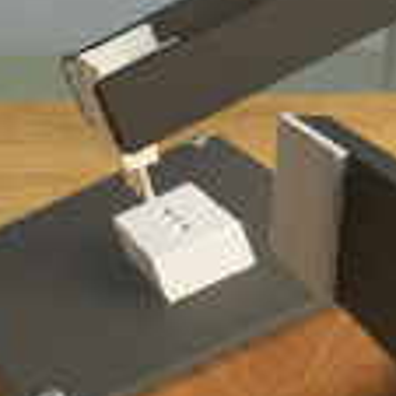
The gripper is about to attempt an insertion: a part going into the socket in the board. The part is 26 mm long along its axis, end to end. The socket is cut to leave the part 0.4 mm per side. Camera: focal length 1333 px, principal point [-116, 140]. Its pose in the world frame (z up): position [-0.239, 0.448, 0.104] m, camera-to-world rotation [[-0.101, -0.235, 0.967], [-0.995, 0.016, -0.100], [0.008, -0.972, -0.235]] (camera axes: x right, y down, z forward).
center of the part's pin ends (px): [140, 191]
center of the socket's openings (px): [172, 220]
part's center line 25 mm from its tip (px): [104, 65]
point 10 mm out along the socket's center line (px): [152, 172]
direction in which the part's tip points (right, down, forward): [0.30, 0.92, 0.26]
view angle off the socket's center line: 67.2°
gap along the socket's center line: 0.71 cm
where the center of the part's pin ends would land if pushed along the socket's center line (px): [154, 225]
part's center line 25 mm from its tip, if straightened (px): [90, 71]

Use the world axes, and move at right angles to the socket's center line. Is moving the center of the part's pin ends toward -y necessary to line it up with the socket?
yes

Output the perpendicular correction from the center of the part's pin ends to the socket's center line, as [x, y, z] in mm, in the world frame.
[-1.4, -2.9, 1.3]

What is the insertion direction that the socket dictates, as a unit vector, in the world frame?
[0.00, -0.42, -0.91]

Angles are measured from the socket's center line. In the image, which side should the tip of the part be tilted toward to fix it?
Right

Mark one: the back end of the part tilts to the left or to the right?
right

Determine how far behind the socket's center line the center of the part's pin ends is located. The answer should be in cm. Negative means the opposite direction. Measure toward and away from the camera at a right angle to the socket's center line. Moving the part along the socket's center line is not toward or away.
0.08

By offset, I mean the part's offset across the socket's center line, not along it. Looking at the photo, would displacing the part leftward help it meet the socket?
No

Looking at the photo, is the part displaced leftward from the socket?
Yes
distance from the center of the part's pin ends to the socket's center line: 0.35 cm
